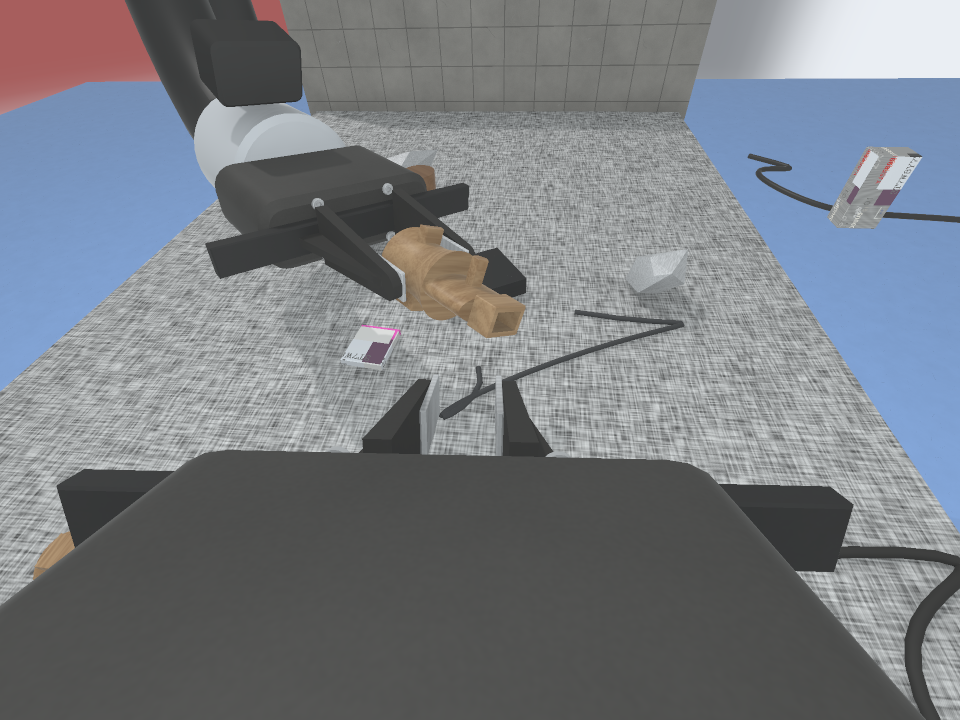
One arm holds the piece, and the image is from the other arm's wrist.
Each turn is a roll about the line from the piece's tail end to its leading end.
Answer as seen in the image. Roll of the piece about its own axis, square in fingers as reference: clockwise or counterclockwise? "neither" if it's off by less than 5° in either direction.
Clockwise
